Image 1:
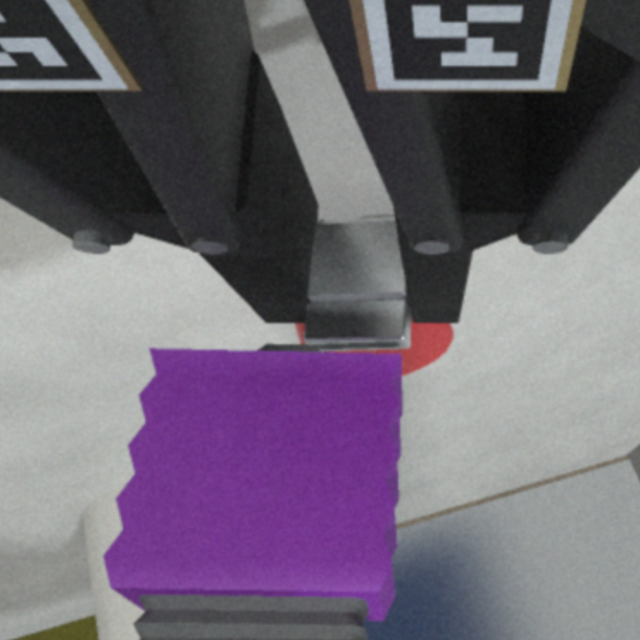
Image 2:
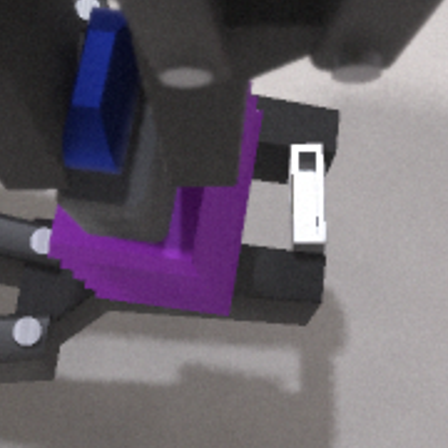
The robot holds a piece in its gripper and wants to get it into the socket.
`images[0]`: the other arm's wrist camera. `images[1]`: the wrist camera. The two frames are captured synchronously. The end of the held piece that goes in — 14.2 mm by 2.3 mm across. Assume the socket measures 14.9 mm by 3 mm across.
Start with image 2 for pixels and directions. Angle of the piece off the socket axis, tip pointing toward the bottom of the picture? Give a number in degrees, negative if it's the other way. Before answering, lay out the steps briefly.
Tip at (187, 211)
50 mm back along its center line: (119, 107)
If it were straight, that would be at (164, 113)
The difference has a component of 7.2 px toward the top of the picture
At about 7.4 px/mm, that's 7.2 / 7.4 = 1.0 mm
Its tail end leans asin(1.0 / 50) = 1° that way, so its tip points toward the bottom of the picture
So: 1
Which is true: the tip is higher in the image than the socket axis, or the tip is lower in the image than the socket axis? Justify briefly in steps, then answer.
Tip at (187, 211), socket at (308, 192)
Gap along the axis ≈ 6.9 mm
Pushed straight in, it lands at (190, 221)
Its miss has a component of 29.5 px toward the bottom of the picture
Scale that way ≈ 5.7 px/mm
Offset = 29.5 / 5.7 = 5.2 mm
So: Lower
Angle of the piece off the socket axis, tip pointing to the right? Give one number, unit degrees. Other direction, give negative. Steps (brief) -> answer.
Tip at (187, 211)
50 mm back along its center line: (119, 107)
If it were straight, that would be at (164, 113)
The difference has a component of 45.9 px to the left
At about 7.81 px/mm, that's 45.9 / 7.81 = 5.9 mm
Its tail end leans asin(5.9 / 50) = 7° that way, so its tip points to the right
So: 7
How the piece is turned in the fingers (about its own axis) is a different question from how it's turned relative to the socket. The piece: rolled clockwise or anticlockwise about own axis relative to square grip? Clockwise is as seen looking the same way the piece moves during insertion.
Clockwise
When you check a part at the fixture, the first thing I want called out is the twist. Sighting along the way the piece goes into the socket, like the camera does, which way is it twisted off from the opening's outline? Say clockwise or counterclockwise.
clockwise
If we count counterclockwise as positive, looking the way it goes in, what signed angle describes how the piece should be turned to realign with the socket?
10°
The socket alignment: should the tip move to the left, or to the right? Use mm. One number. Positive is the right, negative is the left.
20.2
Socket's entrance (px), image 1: (357, 345)
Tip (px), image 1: (290, 345)
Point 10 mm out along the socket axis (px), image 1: (353, 402)
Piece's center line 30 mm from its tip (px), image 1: (264, 554)
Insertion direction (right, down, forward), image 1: [0.01, -0.90, 0.44]
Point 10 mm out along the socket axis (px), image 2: (310, 176)
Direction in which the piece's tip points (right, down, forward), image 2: [0.12, 0.40, 0.91]
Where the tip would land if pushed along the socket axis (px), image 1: (294, 302)
